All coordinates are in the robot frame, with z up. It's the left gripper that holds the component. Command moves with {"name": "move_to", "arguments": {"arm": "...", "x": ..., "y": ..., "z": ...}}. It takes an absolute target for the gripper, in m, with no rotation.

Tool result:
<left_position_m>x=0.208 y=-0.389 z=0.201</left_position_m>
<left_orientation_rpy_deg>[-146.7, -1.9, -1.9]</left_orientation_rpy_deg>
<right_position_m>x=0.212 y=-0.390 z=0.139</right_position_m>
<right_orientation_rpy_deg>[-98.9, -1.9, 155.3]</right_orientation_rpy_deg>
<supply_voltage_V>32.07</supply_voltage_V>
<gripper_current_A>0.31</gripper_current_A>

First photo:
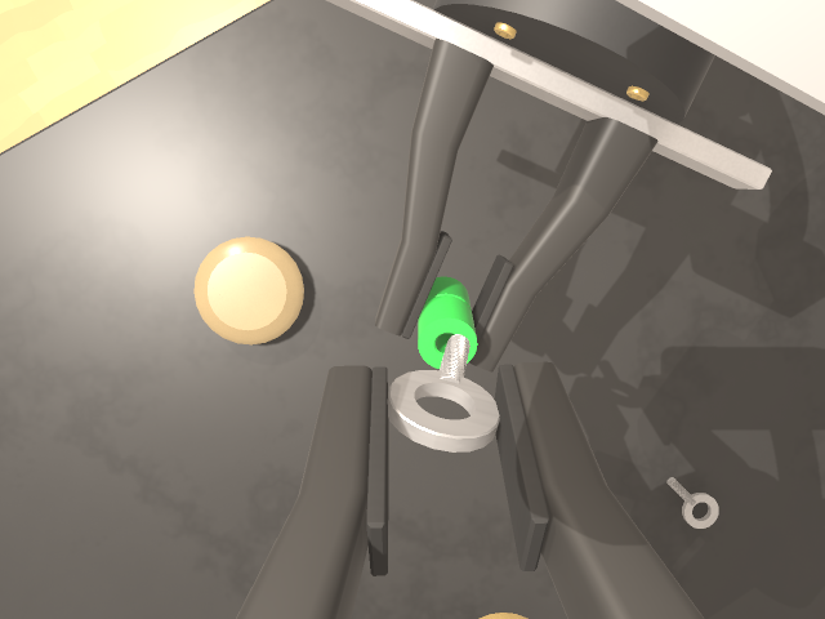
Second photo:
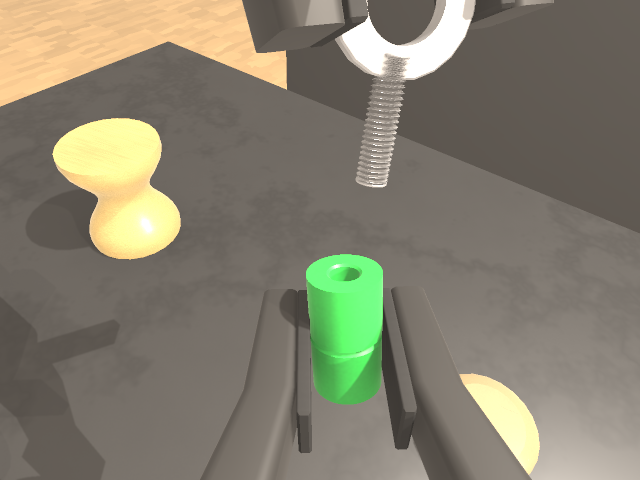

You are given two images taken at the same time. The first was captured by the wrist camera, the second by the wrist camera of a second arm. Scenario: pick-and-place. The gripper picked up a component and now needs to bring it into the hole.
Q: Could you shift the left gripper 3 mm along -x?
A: {"name": "move_to", "arguments": {"arm": "left", "x": 0.205, "y": -0.389, "z": 0.201}}

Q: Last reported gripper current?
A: 0.31 A
